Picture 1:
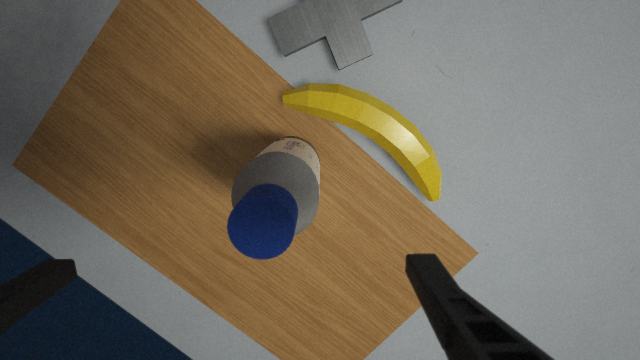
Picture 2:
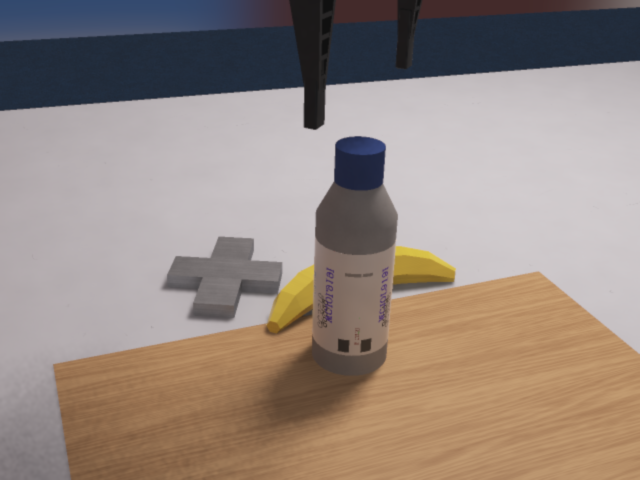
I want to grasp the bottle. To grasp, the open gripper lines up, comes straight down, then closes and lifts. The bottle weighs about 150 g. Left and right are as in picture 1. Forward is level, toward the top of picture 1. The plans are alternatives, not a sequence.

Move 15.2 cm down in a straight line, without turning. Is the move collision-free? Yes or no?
No

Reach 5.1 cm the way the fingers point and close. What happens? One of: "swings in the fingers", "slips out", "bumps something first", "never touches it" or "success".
success

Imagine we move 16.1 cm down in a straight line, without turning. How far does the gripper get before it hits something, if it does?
About 13.4 cm

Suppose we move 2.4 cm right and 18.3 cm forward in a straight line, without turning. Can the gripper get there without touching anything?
Yes.

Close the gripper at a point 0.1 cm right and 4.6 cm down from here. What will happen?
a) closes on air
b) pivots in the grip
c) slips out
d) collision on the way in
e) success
e

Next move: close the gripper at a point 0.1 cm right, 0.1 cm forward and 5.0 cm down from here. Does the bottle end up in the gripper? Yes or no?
Yes
